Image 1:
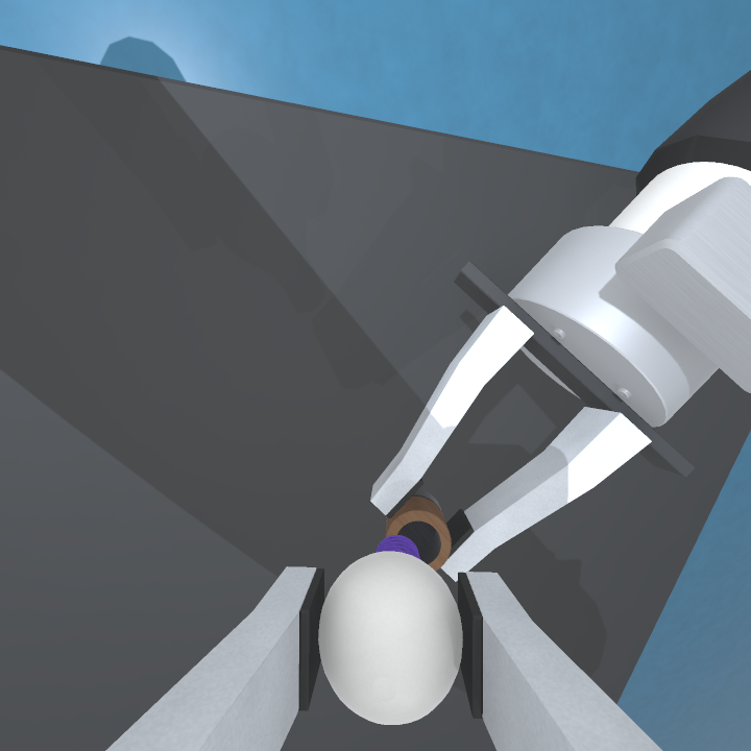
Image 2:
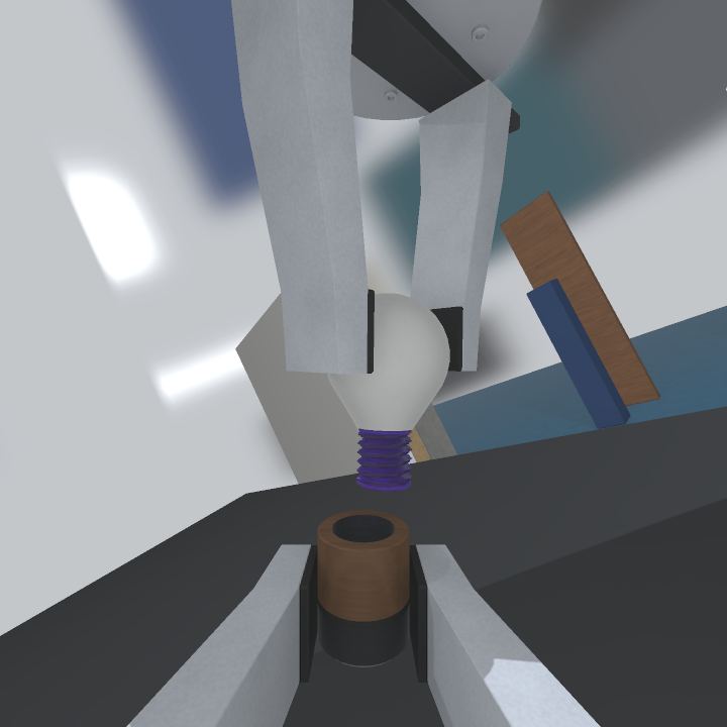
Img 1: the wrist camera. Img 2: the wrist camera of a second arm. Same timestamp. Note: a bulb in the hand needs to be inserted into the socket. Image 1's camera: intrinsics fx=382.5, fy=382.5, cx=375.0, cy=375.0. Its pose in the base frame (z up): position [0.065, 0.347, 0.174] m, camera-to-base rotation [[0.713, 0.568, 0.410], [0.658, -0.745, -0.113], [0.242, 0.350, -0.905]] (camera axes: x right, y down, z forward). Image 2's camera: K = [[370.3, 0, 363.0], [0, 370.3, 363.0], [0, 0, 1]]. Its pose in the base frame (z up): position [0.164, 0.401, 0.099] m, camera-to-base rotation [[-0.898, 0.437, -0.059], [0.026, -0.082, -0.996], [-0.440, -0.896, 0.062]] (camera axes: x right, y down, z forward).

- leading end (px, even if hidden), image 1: (397, 555)
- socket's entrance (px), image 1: (418, 543)
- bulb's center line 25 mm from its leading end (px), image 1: (393, 596)
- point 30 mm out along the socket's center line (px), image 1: (424, 585)
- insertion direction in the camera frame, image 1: [0.04, -0.01, 1.00]
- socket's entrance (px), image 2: (363, 527)
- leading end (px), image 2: (383, 484)
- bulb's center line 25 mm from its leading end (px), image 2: (385, 401)
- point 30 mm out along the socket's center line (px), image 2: (363, 423)
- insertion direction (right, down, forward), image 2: [0.00, 1.00, 0.00]
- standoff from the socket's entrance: 10.6 mm
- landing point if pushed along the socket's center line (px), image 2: (383, 519)
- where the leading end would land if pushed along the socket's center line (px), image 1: (397, 543)

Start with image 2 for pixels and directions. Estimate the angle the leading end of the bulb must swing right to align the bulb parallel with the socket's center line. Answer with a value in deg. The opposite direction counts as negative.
1

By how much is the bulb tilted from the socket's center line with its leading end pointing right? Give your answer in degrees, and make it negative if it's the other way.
-1

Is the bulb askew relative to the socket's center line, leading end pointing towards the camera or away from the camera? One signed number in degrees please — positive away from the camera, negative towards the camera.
-4

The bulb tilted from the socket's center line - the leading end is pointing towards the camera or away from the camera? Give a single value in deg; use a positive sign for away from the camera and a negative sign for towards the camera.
-4

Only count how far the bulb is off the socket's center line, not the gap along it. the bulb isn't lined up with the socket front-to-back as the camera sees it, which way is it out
back, away from the camera

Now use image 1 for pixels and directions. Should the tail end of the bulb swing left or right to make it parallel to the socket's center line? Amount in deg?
4° right

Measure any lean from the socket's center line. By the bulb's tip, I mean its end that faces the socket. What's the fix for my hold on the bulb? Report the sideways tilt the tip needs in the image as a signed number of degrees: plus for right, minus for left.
-4°
